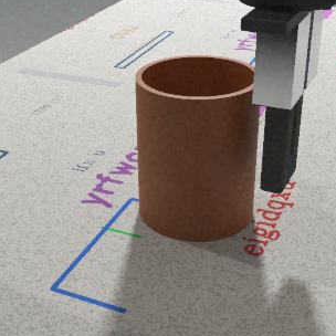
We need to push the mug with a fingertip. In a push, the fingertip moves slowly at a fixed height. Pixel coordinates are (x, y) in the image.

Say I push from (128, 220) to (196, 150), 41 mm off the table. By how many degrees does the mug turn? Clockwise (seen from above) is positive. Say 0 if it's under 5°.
0
